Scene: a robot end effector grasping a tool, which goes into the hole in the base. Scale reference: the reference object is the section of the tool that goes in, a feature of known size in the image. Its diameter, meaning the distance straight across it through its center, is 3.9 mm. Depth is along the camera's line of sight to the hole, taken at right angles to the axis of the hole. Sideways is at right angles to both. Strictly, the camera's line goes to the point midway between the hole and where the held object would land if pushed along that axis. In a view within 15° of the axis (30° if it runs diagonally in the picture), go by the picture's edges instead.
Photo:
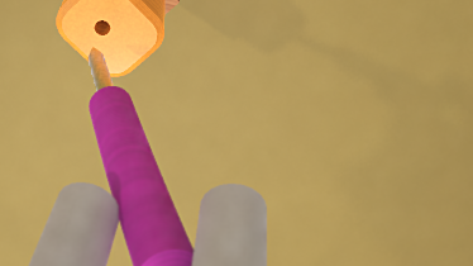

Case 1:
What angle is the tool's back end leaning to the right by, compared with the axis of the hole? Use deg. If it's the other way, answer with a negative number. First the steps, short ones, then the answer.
Leading end at x=93, y=48
50 mm back along its center line: x=131, y=168
If it were straight, that would be at x=61, y=176
The difference has a component of 65.8 px to the right
At about 5.87 px/mm, that's 65.8 / 5.87 = 11.2 mm
Its back end leans asin(11.2 / 50) = 13° that way, so its leading end points to the left
Answer: 13
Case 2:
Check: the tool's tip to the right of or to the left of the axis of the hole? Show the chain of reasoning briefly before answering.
Leading end at x=93, y=48, hole at x=102, y=27
Gap along the axis ≈ 11.5 mm
Pushed straight in, it lands at x=98, y=28
Its miss has a component of 3.6 px to the left
Scale that way ≈ 3.82 px/mm
Offset = 3.6 / 3.82 = 0.9 mm
Answer: left
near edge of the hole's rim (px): x=104, y=20
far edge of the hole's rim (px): x=100, y=35
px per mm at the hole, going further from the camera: 3.5
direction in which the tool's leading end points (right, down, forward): [-0.41, -0.41, 0.81]
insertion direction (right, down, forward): [-0.18, -0.43, 0.88]
